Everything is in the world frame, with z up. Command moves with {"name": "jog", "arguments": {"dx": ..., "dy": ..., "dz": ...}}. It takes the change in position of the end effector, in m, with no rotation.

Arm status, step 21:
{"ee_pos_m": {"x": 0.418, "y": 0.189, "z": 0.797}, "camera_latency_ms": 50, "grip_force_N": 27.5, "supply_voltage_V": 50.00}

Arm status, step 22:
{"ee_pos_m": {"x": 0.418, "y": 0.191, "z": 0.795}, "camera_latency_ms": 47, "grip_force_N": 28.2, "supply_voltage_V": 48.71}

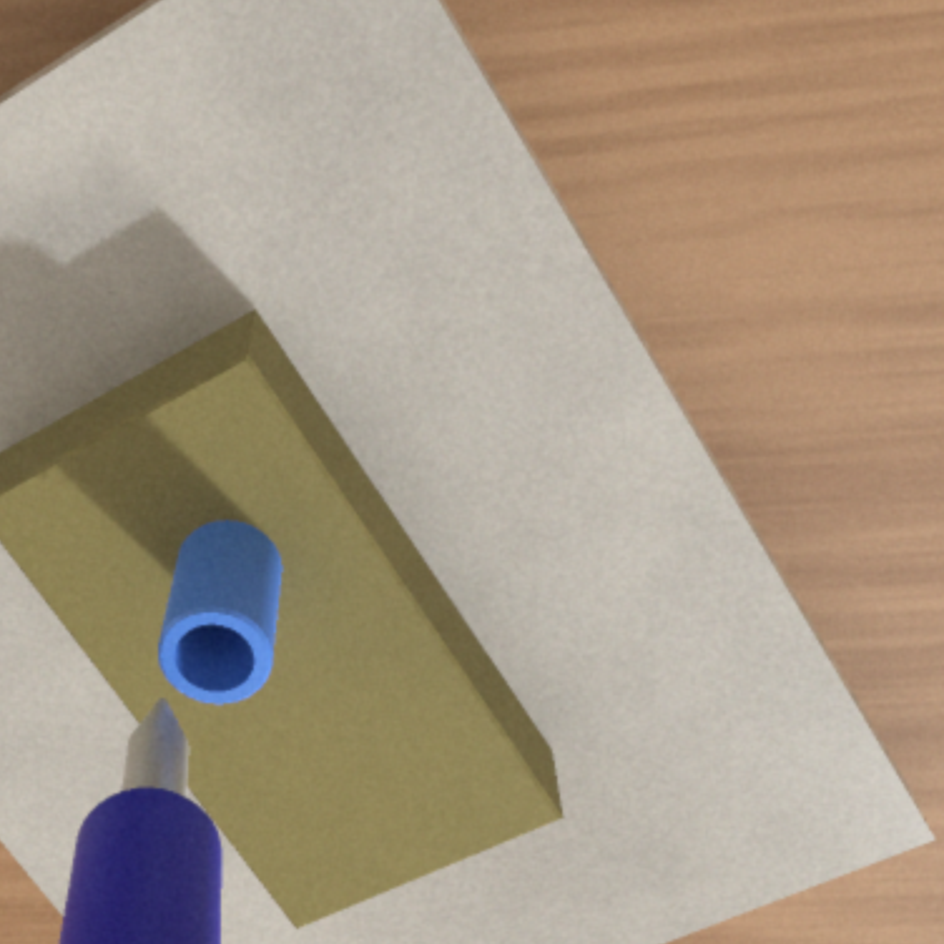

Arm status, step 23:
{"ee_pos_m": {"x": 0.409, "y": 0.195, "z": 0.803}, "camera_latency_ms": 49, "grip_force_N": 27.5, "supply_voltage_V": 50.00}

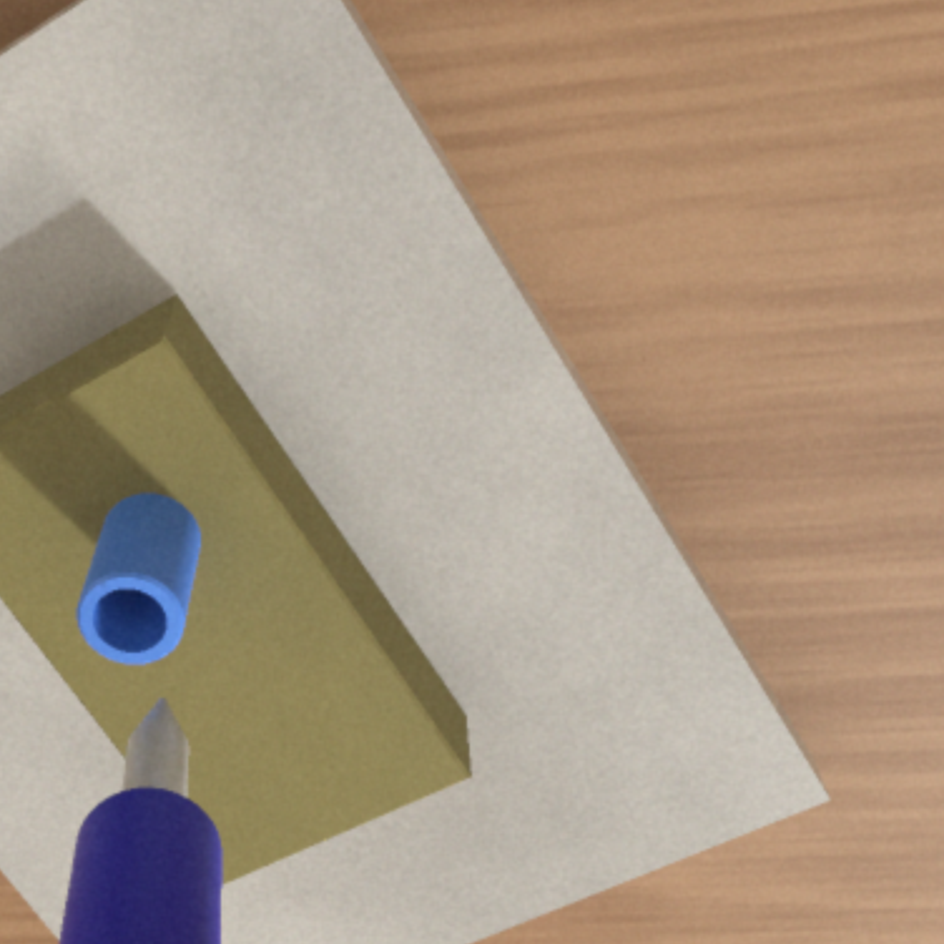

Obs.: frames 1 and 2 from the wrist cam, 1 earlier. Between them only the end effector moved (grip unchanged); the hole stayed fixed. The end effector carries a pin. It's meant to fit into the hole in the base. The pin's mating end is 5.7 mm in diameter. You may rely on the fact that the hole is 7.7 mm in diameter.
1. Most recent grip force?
27.5 N
